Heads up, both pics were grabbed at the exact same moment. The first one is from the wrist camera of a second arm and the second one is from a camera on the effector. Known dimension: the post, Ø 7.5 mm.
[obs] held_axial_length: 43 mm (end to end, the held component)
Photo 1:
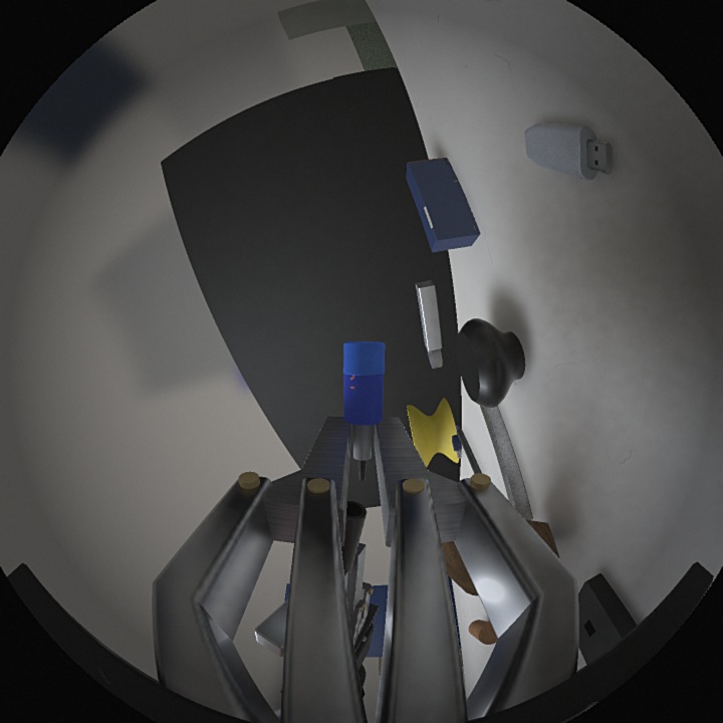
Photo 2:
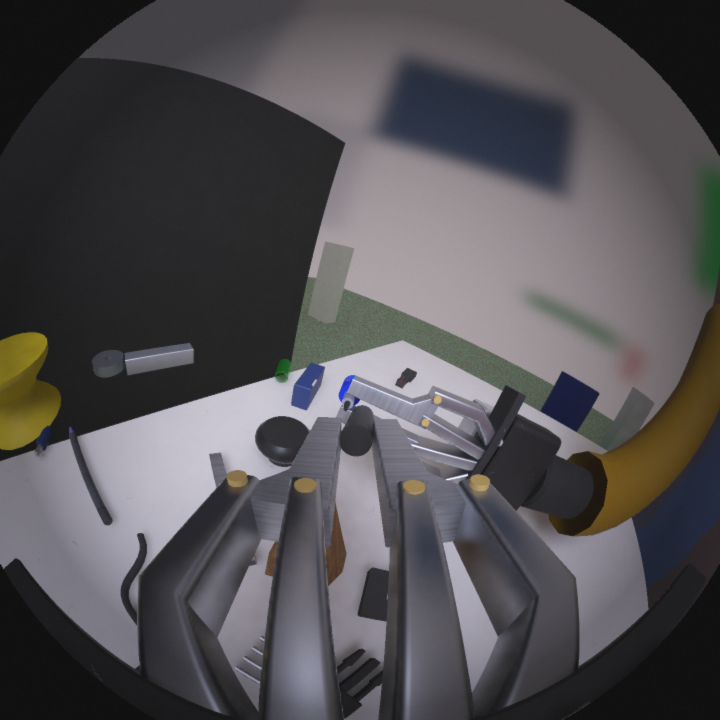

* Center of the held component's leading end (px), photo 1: [352, 509]
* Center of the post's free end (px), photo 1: [361, 479]
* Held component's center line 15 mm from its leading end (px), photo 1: [346, 535]
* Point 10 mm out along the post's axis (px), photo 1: [361, 499]
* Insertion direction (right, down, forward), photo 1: [0.02, -1.00, -0.04]
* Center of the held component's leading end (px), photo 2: [362, 416]
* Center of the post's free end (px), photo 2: [345, 409]
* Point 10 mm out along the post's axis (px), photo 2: [343, 416]
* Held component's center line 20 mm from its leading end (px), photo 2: [359, 425]
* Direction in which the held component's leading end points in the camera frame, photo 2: [0.06, 0.02, 1.00]
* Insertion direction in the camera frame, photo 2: [0.05, -0.16, 0.99]
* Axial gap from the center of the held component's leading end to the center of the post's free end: 9 mm
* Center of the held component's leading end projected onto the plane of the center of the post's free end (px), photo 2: [362, 409]
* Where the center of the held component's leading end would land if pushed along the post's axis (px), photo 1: [352, 489]
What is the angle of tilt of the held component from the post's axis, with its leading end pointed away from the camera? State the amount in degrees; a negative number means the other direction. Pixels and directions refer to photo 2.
10
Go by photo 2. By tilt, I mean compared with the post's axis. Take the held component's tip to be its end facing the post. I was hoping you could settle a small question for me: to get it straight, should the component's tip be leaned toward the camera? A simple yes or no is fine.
Yes
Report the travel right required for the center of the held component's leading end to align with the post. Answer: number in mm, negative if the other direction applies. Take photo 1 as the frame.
4
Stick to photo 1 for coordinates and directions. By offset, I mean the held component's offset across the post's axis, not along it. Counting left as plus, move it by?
-4 mm
